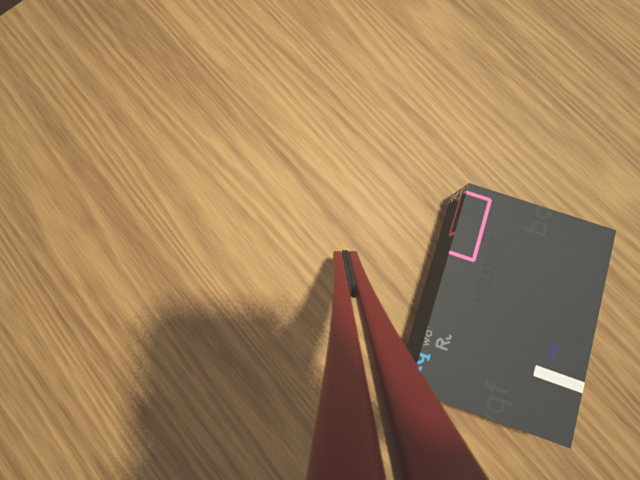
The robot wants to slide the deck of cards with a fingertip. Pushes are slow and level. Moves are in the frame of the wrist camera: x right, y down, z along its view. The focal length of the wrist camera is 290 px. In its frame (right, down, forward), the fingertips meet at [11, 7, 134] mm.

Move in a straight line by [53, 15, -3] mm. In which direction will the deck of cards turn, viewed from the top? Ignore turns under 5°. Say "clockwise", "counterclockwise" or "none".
none

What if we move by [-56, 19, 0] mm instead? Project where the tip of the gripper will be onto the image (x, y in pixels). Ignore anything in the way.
[223, 297]
